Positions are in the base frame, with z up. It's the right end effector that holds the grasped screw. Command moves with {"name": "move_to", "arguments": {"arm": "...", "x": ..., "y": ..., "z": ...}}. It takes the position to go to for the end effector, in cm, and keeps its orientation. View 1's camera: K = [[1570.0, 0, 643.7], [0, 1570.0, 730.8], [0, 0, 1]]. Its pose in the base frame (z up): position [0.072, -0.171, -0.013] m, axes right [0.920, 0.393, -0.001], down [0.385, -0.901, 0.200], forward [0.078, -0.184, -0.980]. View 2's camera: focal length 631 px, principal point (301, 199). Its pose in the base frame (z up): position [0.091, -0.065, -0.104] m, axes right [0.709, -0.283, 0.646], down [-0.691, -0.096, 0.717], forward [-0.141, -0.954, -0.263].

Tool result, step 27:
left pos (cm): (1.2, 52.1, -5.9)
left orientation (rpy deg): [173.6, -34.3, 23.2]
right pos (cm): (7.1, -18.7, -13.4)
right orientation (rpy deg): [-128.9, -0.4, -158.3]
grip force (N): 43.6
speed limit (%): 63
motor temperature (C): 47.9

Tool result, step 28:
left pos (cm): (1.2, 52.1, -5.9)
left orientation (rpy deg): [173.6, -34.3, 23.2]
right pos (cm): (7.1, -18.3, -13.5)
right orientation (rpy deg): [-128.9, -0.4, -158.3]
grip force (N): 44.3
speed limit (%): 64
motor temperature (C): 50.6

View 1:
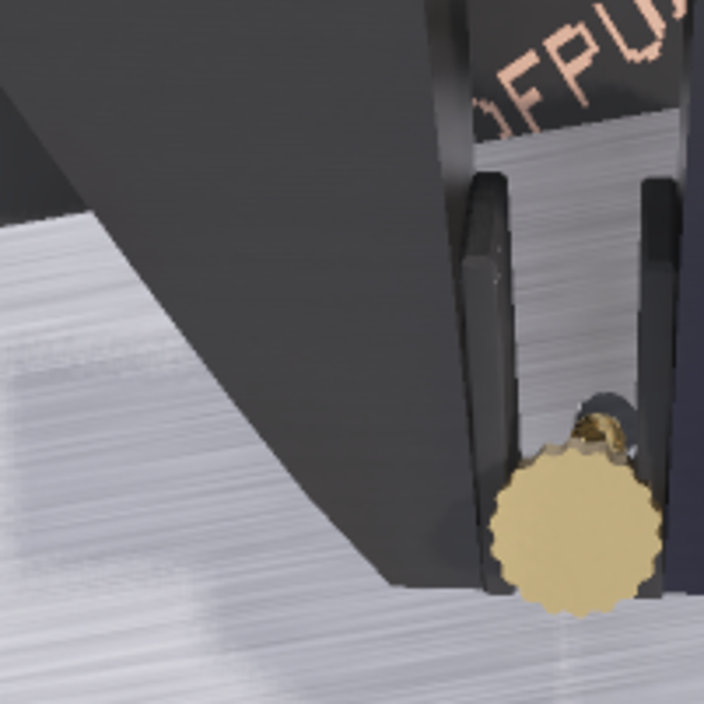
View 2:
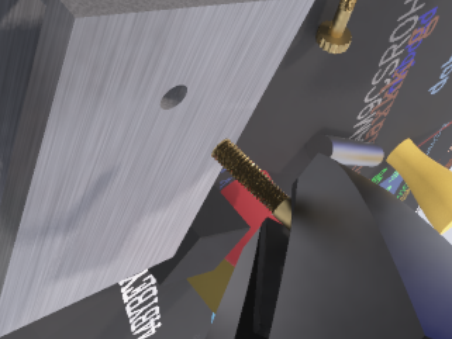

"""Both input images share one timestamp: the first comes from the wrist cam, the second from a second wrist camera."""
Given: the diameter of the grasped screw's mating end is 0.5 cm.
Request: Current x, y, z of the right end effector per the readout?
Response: (7.1, -18.3, -13.5)
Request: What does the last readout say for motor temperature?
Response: 50.6 C
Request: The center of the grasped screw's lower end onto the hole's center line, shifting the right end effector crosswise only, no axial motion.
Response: {"name": "move_to", "arguments": {"arm": "right", "x": 7.1, "y": -18.2, "z": -13.5}}
